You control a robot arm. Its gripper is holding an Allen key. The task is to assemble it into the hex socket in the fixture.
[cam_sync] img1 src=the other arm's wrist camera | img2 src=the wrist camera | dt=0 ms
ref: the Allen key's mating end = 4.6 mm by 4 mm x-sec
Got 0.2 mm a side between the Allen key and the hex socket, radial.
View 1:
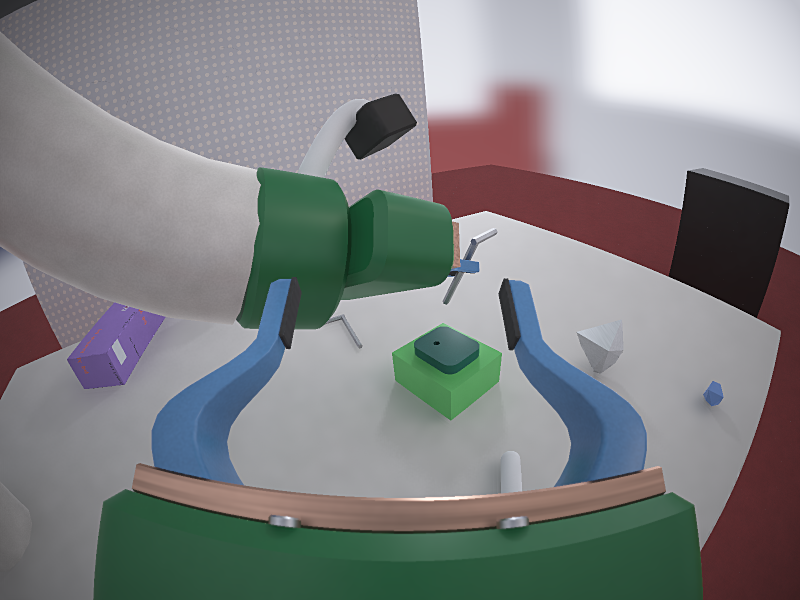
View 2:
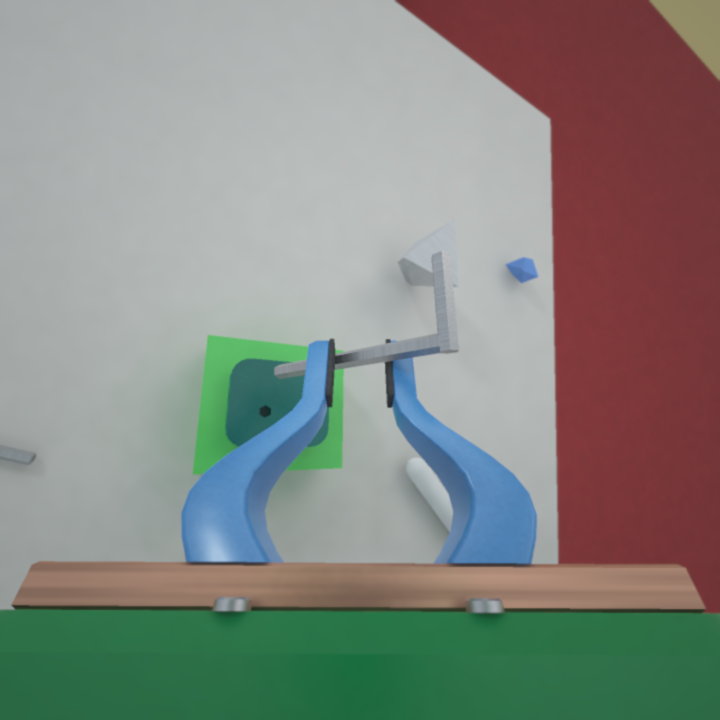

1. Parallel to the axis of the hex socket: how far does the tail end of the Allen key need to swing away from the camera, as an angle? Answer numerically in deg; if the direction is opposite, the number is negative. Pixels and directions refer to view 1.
20
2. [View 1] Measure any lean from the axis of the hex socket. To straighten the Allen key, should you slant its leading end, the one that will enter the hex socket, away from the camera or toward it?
toward
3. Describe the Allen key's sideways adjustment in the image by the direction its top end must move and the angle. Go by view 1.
Left, 19°
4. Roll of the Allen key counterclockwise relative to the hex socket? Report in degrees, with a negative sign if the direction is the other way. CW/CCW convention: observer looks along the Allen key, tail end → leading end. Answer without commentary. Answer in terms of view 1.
3
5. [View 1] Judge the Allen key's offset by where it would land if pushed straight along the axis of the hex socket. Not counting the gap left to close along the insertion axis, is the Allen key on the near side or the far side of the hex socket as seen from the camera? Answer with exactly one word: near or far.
far
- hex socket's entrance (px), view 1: [436, 343]
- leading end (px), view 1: [445, 302]
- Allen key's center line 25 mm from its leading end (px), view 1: [457, 278]
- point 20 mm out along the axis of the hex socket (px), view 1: [435, 319]
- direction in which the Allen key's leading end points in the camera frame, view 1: [-0.22, 0.63, 0.75]
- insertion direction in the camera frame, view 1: [0.09, 0.87, 0.49]
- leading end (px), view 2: [278, 372]
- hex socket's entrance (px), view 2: [265, 411]
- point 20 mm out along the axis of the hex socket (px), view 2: [275, 408]
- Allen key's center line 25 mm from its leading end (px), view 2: [336, 361]
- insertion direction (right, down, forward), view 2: [-0.42, 0.20, 0.88]
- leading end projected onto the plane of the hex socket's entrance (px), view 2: [264, 383]
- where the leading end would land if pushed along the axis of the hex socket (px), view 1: [446, 336]
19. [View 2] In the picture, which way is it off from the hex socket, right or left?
left
